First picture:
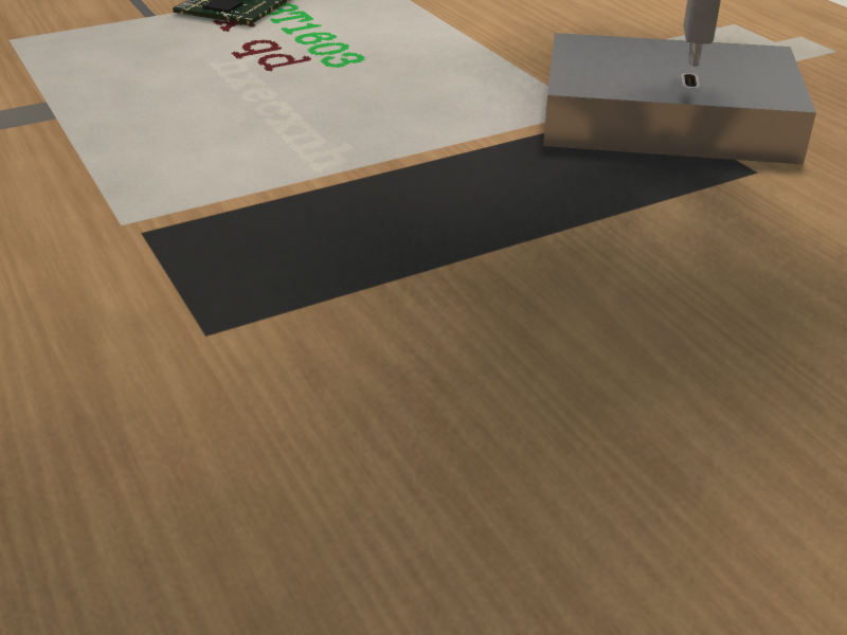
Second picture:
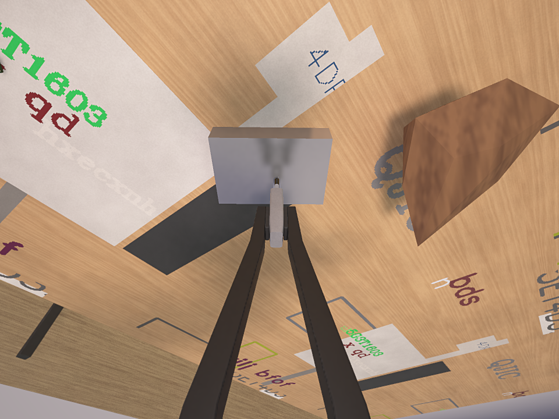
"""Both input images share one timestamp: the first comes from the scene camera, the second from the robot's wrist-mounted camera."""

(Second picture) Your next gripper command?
It's lined up and straight, so guide it straight in.
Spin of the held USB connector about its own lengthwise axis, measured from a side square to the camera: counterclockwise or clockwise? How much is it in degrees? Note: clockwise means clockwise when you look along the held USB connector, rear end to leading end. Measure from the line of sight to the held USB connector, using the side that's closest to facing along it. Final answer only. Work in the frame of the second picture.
counterclockwise, 0.1°
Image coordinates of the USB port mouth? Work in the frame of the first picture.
[690, 80]
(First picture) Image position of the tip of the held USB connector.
[693, 60]
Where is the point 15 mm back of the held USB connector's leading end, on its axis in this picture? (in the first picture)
[702, 4]
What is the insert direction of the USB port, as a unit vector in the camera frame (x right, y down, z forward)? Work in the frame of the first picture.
[-0.01, 0.81, 0.58]
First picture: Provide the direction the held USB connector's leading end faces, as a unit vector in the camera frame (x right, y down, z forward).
[-0.01, 0.81, 0.59]
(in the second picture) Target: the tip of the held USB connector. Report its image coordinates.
[276, 189]
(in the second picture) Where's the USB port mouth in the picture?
[276, 184]
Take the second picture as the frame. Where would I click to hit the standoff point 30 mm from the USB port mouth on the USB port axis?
[276, 216]
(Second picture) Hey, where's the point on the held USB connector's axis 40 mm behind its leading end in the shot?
[276, 238]
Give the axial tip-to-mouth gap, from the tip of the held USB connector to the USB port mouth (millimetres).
5 mm
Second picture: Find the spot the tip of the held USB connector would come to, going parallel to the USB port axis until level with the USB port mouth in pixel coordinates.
[276, 184]
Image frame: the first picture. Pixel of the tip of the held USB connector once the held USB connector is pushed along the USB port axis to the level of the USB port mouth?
[690, 80]
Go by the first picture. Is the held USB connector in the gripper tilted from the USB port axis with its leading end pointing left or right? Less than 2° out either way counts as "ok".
ok
